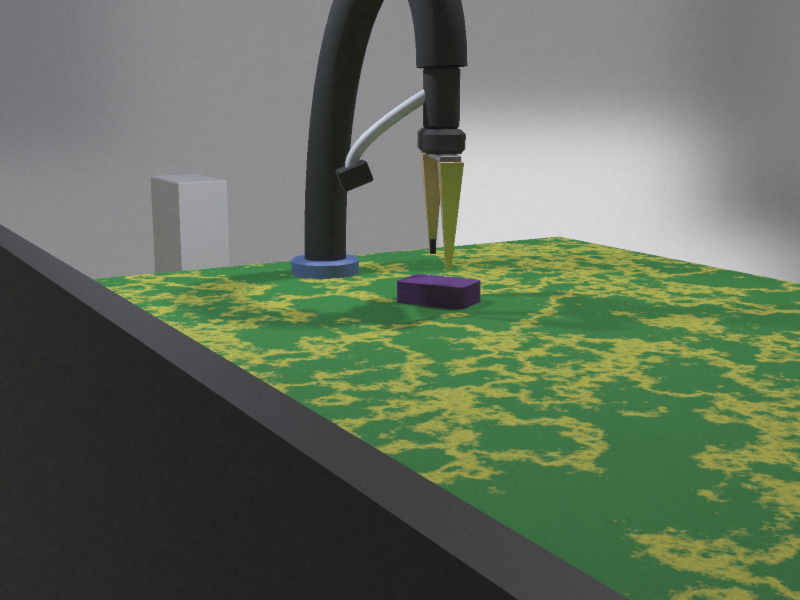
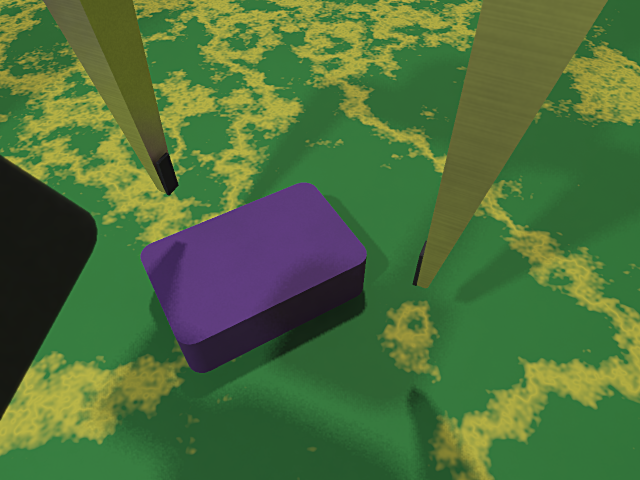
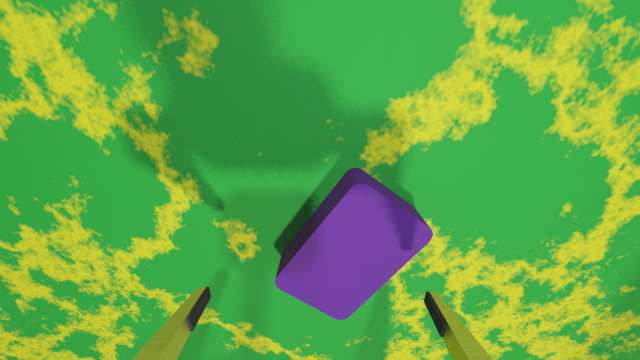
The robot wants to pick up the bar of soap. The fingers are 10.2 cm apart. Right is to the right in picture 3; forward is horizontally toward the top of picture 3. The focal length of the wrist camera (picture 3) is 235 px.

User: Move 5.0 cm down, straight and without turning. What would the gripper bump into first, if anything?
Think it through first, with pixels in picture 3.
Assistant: Path of the gripper's tip: (317, 293) to (319, 233)
Height above the table: 5.1 cm to 0.1 cm
After 2.7 cm, a finger hits the bar of soap at (408, 260).
Answer: The bar of soap

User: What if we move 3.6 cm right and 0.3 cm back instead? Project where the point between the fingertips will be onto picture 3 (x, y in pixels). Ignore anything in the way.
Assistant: (392, 299)

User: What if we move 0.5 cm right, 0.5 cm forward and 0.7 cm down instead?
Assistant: (326, 275)

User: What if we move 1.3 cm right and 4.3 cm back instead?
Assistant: (340, 353)

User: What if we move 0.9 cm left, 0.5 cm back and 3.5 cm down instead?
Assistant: (304, 253)
